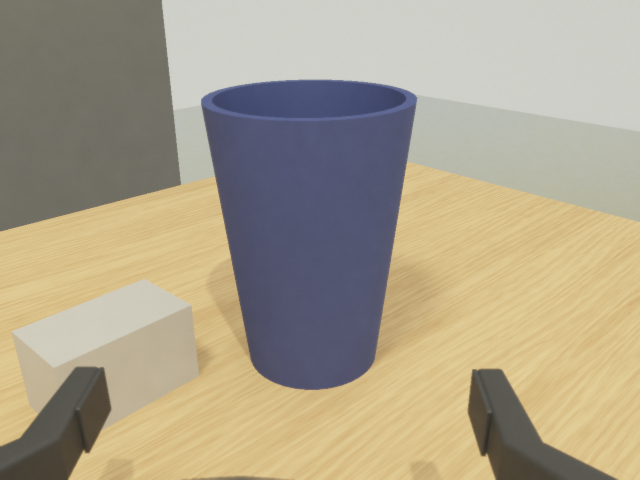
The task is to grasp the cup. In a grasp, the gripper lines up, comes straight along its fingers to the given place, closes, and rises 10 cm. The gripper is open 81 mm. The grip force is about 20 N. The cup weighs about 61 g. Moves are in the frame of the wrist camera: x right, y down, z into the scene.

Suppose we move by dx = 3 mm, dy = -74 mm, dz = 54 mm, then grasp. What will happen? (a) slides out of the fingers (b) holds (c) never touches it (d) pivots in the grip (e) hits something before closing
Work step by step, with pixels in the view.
Open fingertips: (177, 110) and (436, 109)
Their height above the table: 96 mm
Way in: clear.
The fingers overlap it by 25 mm from their tips.
Width at the pads: 65 mm
Once gripped, the pads press on it about 20° from head-on.
Weight: about 61 g
Center of mass: (311, 239)
The pads can hold that.
Answer: b

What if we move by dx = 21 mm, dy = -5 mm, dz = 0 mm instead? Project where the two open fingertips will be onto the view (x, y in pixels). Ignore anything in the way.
(202, 366) and (564, 368)

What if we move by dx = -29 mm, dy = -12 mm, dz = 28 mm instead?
(36, 318) and (335, 319)

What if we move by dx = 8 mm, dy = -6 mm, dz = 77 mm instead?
(207, 319) and (438, 319)

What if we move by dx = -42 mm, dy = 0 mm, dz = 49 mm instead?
(27, 349) and (291, 350)

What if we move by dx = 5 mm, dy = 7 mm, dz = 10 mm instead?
(145, 408) and (481, 410)

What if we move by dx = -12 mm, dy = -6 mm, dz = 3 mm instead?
(60, 357) and (412, 358)

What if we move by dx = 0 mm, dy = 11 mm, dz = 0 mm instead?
(108, 436) and (469, 438)

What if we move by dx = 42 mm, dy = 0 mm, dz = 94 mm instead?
(304, 328) and (519, 329)
